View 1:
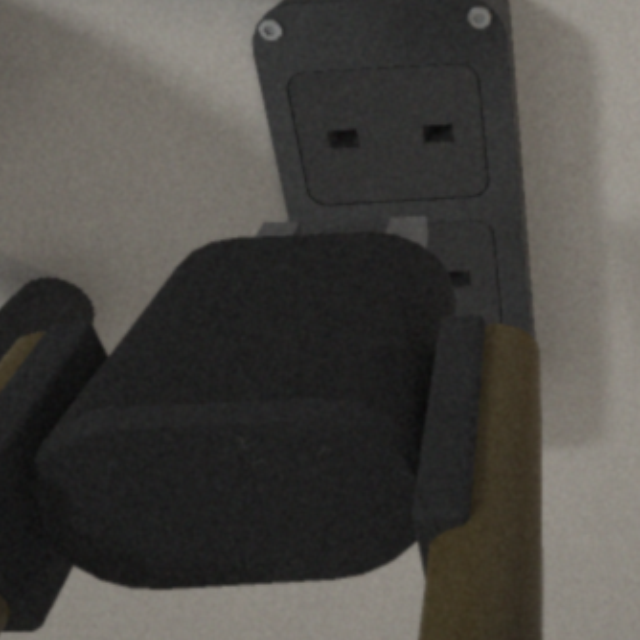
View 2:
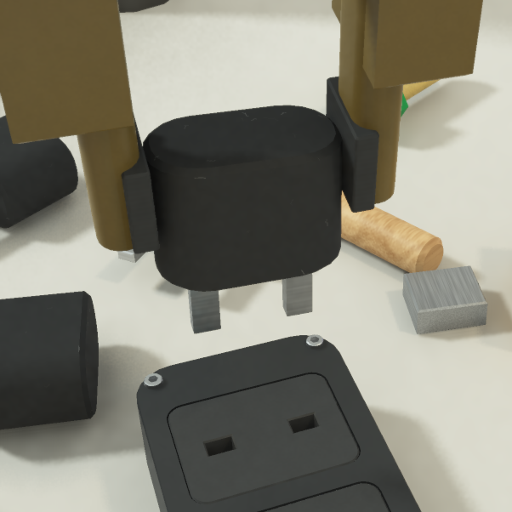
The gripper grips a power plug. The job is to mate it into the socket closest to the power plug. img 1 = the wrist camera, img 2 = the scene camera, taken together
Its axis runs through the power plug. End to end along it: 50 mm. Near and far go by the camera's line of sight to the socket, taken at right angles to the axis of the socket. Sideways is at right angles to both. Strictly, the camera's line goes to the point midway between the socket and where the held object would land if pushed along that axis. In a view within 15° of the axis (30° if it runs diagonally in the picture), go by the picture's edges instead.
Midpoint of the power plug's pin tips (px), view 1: [347, 227]
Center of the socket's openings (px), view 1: [390, 137]
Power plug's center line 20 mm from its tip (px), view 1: [314, 307]
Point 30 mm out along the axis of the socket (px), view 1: [358, 214]
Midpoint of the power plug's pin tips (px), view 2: [252, 319]
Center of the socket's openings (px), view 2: [262, 433]
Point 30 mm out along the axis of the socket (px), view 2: [256, 346]
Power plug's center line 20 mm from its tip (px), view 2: [249, 250]
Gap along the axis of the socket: 36.9 mm
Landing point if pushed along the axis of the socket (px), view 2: [260, 427]
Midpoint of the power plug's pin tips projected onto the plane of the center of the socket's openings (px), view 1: [389, 128]
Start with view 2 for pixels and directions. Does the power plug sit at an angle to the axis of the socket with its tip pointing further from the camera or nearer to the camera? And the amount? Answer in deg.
2° nearer
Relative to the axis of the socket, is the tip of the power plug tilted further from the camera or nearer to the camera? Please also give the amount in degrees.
2° nearer
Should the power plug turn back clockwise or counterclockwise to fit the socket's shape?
counterclockwise
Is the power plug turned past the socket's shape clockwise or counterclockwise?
clockwise
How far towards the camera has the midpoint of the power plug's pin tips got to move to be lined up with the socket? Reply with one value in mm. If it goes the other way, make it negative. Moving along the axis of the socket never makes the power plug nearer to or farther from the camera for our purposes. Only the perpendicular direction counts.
2.1
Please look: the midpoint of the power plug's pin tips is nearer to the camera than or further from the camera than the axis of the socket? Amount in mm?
2.1 mm further
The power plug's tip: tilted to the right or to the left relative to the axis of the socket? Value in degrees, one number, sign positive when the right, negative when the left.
-1
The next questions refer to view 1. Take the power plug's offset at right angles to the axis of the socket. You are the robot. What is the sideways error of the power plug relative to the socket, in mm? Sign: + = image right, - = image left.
-0.9 mm
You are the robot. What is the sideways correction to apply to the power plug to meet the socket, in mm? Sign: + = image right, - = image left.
+0.9 mm
